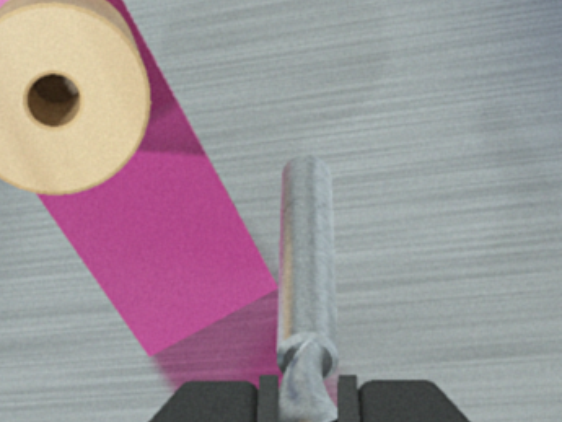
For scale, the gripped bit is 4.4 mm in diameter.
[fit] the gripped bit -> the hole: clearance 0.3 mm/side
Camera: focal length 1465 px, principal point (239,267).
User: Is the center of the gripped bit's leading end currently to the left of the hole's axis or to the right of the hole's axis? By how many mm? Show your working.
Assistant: Leading end at (306,175), hole at (53,100)
Gap along the axis ≈ 11.1 mm
Pushed straight in, it lands at (289,153)
Its miss has a component of 234.5 px right
Scale that way ≈ 10.59 px/mm
Offset = 234.5 / 10.59 = 22.1 mm
So: 22.1 mm right
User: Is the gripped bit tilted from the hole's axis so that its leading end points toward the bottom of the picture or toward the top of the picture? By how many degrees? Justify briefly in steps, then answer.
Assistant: Leading end at (306,175)
30 mm back along its center line: (307,359)
If it were straight, that would be at (371,255)
The difference has a component of 108.0 px toward the bottom of the picture
At about 13.87 px/mm, that's 108.0 / 13.87 = 7.8 mm
Its tail end leans asin(7.8 / 30) = 15° that way, so its leading end points toward the top of the picture
So: 15° up
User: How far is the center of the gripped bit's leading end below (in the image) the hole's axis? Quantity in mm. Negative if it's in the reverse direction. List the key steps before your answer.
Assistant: Leading end at (306,175), hole at (53,100)
Gap along the axis ≈ 11.1 mm
Pushed straight in, it lands at (289,153)
Its miss has a component of 56.8 px toward the bottom of the picture
Scale that way ≈ 10.53 px/mm
Offset = 56.8 / 10.53 = 5.4 mm
So: 5.4
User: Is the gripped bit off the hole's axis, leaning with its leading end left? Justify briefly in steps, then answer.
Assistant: Leading end at (306,175)
30 mm back along its center line: (307,359)
If it were straight, that would be at (371,255)
The difference has a component of 58.8 px left
At about 14.23 px/mm, that's 58.8 / 14.23 = 4.1 mm
Its tail end leans asin(4.1 / 30) = 8° that way, so its leading end points right
So: No
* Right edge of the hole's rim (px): (80,100)
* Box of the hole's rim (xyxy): [26, 74, 80, 127]
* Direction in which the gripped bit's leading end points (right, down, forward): [0.04, -0.49, 0.87]
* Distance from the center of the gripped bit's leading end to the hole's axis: 22.8 mm
